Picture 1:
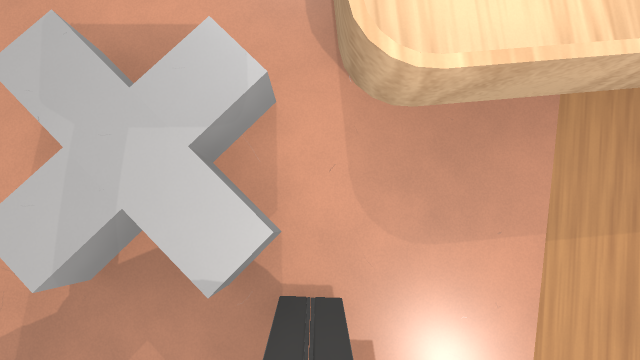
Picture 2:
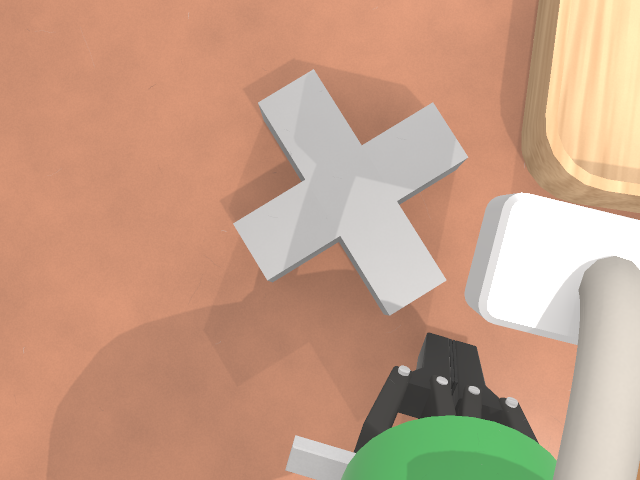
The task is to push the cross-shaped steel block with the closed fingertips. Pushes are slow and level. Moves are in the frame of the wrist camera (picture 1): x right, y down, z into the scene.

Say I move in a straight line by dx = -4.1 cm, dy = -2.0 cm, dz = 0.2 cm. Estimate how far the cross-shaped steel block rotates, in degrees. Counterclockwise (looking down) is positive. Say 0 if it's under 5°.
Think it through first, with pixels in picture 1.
The push goes from (310, 312) to (198, 257).
In picture 1, it goes mostly left.
The center of mass is at (146, 155). Projected to the push's height, it's at (157, 160).
The push's line passes below the center of mass.
Pushing left, below the center of mass, turns it clockwise.
Answer: -15
